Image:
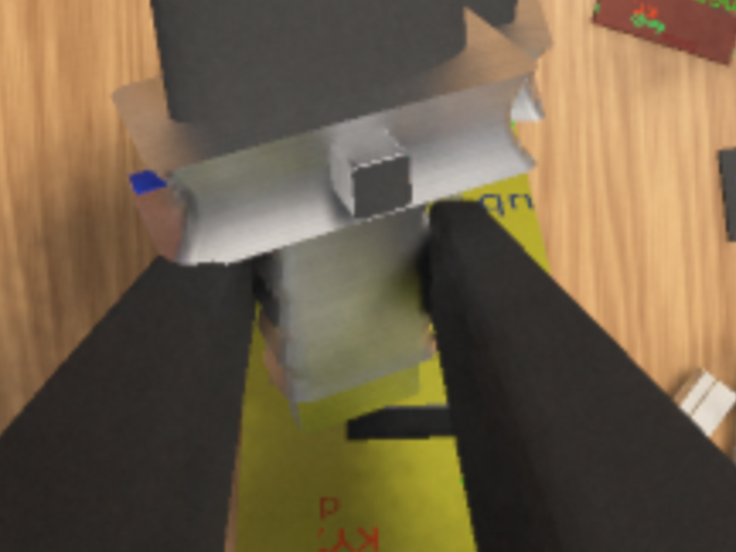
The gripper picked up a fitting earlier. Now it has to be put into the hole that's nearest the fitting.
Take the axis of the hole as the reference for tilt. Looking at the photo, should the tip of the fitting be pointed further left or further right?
It should be pointed further left.

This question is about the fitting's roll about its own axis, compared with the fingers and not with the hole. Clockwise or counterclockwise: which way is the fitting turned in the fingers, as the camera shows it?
counterclockwise

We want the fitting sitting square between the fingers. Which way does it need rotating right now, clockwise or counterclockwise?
It needs rotating clockwise, by 22°.

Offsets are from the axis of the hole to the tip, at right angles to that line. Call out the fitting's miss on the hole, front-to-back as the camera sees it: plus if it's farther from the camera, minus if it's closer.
-5 mm

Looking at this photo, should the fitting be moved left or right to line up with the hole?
It should be moved right.

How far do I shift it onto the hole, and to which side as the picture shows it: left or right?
9 mm to the right

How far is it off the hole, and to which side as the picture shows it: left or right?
9 mm to the left

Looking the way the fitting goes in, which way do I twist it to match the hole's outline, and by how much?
Clockwise, 22°

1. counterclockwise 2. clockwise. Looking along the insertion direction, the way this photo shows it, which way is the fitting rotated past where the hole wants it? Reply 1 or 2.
1

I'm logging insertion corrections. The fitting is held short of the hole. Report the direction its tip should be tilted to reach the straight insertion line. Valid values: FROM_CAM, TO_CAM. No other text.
FROM_CAM
